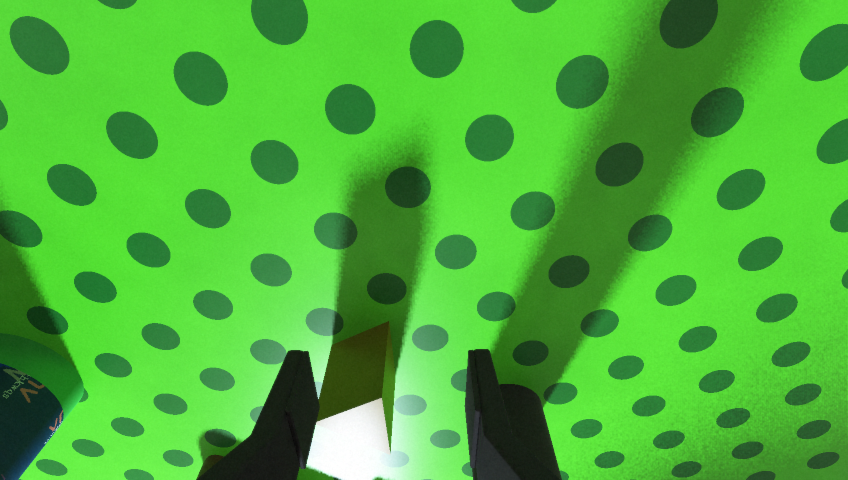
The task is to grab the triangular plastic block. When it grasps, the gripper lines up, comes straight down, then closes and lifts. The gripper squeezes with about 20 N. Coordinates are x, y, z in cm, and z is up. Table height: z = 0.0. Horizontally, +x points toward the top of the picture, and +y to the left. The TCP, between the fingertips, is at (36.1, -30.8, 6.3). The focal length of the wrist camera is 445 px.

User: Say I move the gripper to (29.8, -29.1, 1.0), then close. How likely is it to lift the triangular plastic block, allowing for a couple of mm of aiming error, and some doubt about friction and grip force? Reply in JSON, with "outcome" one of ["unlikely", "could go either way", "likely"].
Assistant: {"outcome": "likely"}

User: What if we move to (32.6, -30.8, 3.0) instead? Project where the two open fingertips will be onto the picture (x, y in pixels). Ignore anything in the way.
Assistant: (344, 372) and (454, 371)

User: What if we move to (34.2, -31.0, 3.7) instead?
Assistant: (340, 356) and (461, 355)
